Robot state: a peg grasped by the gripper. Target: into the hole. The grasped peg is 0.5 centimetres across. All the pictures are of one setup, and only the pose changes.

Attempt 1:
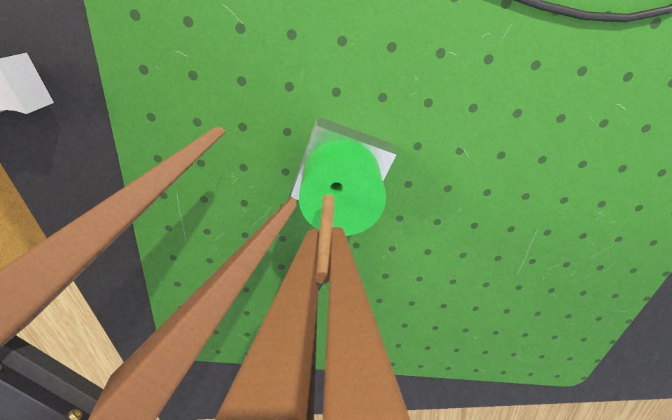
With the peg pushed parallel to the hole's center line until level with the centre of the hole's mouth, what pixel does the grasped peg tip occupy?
(328, 192)

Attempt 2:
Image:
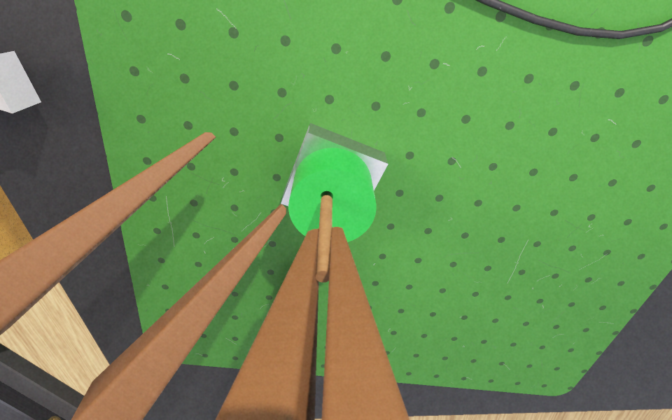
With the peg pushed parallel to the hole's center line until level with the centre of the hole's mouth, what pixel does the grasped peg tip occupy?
(326, 196)

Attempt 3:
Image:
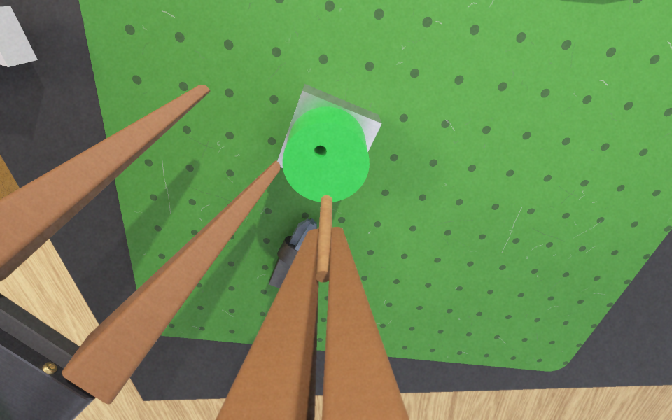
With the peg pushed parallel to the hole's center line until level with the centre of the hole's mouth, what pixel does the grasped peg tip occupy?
(327, 184)

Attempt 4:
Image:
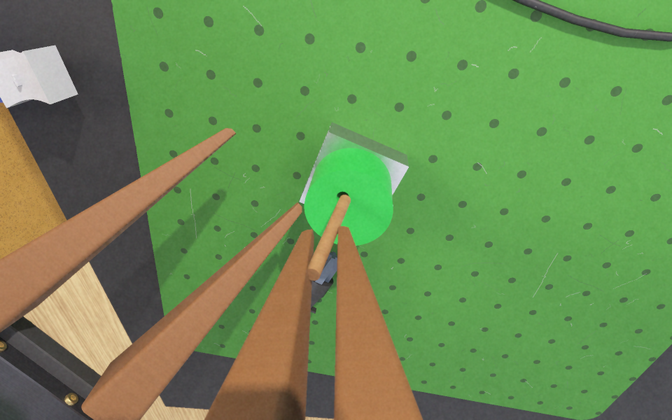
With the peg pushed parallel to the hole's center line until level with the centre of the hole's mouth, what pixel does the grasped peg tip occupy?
(345, 197)

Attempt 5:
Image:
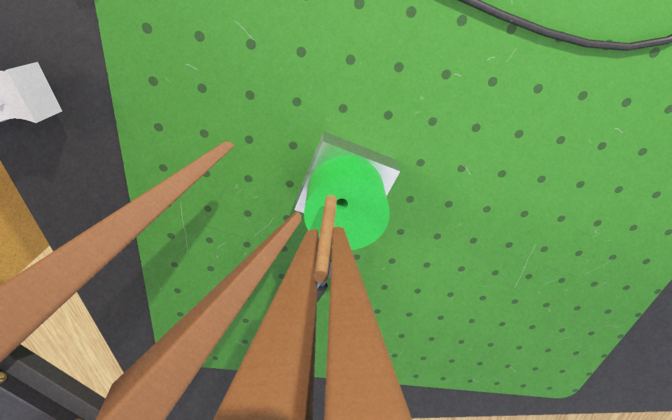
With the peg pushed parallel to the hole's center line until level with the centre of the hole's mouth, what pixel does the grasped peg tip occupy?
(331, 194)
